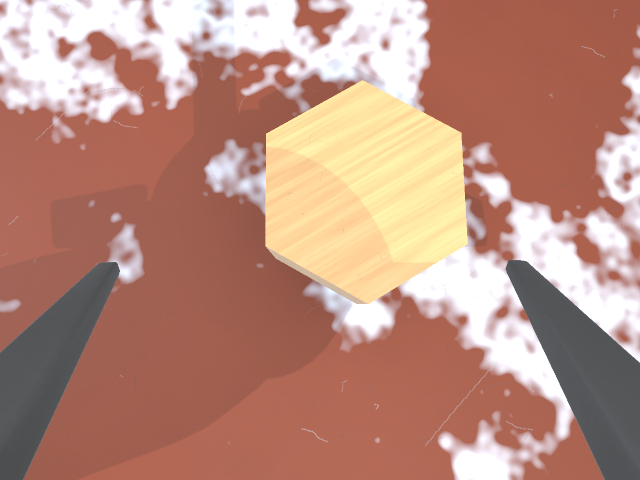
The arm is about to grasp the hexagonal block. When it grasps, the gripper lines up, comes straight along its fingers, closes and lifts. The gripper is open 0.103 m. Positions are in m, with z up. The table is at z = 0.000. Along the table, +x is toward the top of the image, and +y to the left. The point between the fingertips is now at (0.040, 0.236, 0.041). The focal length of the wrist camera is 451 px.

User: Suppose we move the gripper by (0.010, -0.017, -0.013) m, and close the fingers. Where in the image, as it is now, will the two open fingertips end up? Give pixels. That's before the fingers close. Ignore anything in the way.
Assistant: (196, 237) and (541, 235)

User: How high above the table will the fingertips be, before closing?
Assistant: 0.028 m

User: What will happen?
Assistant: It's held firmly, and lifts cleanly.
